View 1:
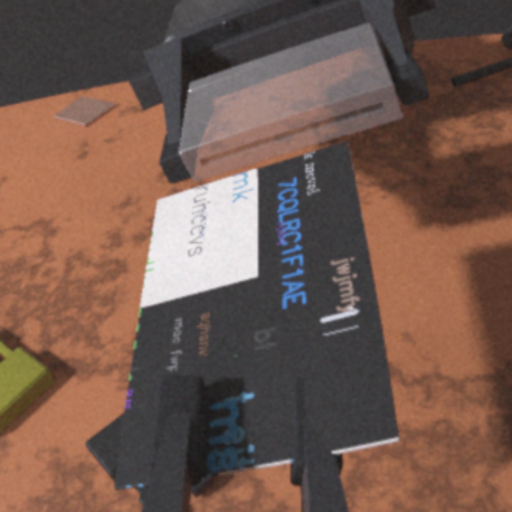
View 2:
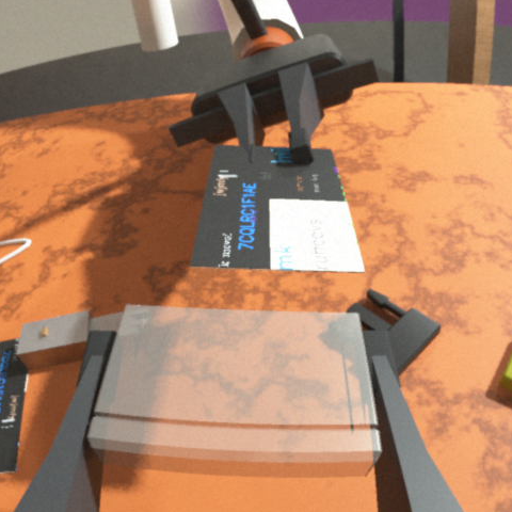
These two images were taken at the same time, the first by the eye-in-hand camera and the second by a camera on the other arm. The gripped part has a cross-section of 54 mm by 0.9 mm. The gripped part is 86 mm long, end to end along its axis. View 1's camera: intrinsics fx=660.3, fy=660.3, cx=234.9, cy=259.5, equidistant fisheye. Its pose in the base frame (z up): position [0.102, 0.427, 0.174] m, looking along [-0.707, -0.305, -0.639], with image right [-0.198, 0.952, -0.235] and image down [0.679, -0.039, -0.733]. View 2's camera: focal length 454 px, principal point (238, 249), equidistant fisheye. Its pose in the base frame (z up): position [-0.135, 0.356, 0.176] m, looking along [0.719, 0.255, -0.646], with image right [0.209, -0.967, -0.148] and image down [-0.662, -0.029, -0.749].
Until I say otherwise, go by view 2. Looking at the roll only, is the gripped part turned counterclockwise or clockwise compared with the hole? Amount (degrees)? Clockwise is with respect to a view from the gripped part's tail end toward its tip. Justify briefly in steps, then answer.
Across its tip, its midline runs from (194, 267) to (359, 272)
Matched to the hole, that would run from (194, 267) to (359, 272)
So it's rolled about 0°
=> 0°
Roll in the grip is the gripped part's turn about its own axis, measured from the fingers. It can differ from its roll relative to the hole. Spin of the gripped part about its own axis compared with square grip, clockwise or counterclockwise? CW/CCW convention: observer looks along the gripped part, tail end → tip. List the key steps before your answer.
Across its tip, its midline runs from (194, 267) to (359, 272)
Square in the fingers, that would run from (201, 289) to (359, 248)
So it's rolled about 22° counterclockwise
=> counterclockwise
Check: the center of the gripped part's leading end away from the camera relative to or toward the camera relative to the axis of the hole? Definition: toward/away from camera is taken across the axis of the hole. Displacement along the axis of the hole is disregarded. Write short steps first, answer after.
View 2: tip at (277, 270), hole at (241, 324)
View 1: tip at (250, 171), hole at (289, 134)
Let g be the gap along the axis, d the offset away from view 2's camera, and s the offset to the right in view 2
s ≈ 10.5 mm
In view 2 it looks 17.0 mm out along the axis: 0.74 g - 0.67 d + 0.04 s = 17.0
In view 1 it looks 9.0 mm out along the axis: 0.55 g + 0.81 d + 0.21 s = 9.0
Solving: g = 18.6 mm, d = -4.2 mm
=> toward
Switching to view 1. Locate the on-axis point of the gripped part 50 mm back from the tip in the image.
(248, 315)
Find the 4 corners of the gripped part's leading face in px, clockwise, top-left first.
(162, 198), (342, 141), (343, 144), (163, 200)
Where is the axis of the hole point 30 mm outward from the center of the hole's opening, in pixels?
(294, 200)
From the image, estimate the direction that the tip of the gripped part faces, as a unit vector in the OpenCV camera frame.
[0.02, -0.70, 0.72]
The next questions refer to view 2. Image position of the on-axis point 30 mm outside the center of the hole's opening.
(245, 256)
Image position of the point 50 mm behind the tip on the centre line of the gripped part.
(275, 186)
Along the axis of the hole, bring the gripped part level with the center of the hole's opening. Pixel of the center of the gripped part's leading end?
(279, 314)
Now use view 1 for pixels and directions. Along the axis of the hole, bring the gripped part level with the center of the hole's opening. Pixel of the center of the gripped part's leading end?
(250, 133)
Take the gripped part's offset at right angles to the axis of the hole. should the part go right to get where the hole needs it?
yes
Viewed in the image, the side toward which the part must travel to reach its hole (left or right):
Right
